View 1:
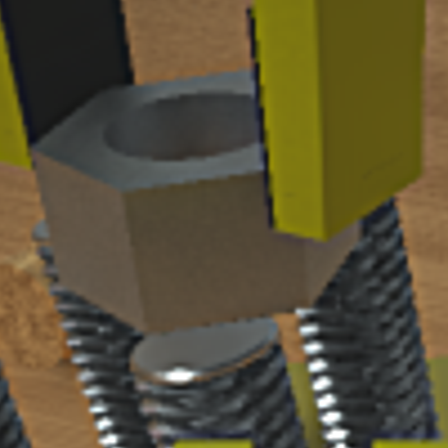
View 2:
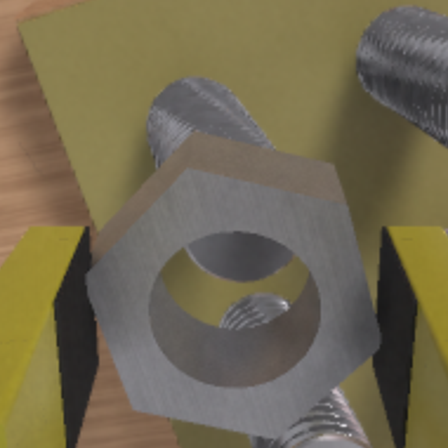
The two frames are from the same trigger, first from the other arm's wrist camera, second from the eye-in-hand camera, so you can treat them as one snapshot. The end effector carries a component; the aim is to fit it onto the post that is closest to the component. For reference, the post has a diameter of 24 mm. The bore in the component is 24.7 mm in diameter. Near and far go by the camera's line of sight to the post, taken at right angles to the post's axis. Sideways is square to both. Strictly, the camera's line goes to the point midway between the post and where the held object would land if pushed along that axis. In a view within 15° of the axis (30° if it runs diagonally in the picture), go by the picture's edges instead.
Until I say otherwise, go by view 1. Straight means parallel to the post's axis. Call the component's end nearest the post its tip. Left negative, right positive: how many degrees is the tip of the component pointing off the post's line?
-7°
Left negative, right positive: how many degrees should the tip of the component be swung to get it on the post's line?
7°
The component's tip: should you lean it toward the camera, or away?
toward
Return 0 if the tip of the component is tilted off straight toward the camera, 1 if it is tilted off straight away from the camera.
1
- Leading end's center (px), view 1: (211, 262)
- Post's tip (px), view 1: (202, 339)
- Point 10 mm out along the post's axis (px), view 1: (184, 277)
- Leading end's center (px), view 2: (234, 260)
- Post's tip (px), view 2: (246, 222)
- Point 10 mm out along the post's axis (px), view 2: (256, 242)
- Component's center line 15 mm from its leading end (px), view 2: (234, 297)
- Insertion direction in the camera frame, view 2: [-0.16, -0.42, 0.89]
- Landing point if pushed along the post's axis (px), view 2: (224, 236)
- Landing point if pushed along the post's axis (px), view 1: (230, 334)
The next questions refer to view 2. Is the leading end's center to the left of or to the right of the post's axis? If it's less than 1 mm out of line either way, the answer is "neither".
Left
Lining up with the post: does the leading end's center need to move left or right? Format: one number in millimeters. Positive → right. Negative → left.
+4
